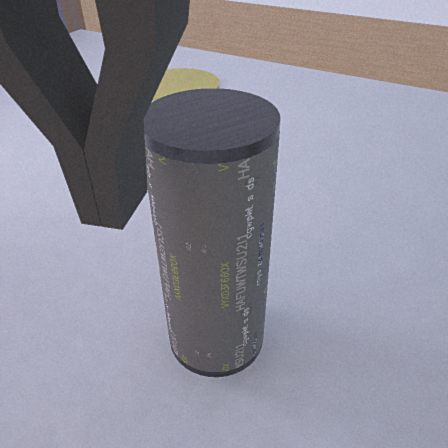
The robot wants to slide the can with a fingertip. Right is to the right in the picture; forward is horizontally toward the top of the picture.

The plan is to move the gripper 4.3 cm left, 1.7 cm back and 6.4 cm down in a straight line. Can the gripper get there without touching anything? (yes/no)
yes
